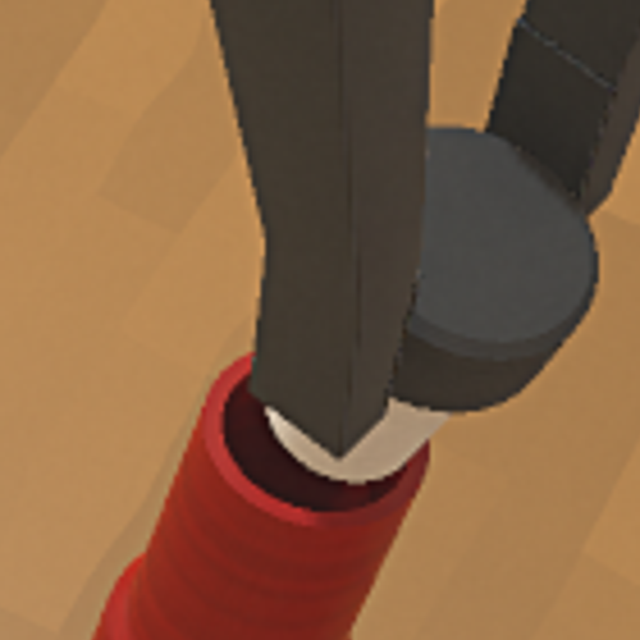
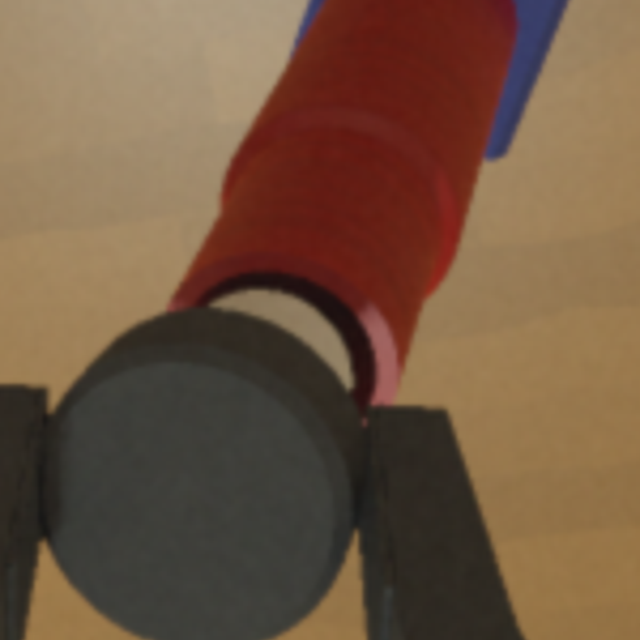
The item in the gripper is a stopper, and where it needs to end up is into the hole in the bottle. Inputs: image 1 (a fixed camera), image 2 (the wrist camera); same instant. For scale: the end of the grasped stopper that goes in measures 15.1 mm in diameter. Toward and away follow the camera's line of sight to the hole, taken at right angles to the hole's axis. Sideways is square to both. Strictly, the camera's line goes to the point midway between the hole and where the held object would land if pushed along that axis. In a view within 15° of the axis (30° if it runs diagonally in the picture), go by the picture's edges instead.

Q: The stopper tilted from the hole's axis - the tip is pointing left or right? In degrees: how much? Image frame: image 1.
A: 9 degrees left

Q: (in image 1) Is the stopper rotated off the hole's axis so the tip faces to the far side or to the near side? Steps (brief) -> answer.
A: Tip at (342, 410)
20 mm back along its center line: (442, 278)
If it were straight, that would be at (412, 252)
The difference has a component of 11.4 px to the near side
At about 9.69 px/mm, that's 11.4 / 9.69 = 1.2 mm
Its back end leans asin(1.2 / 20) = 3° that way, so its tip points to the far side
Final answer: far side
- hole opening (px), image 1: (316, 434)
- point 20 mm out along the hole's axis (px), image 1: (383, 279)
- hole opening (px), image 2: (275, 363)
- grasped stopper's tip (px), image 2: (264, 375)
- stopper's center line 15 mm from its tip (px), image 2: (223, 443)
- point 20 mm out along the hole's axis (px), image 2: (219, 495)
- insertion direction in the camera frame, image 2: [0.27, -0.34, 0.90]
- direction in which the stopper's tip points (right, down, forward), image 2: [0.26, -0.18, 0.95]
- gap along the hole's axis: 4.4 mm
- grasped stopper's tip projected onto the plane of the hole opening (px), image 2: (275, 349)
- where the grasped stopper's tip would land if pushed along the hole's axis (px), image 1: (328, 442)
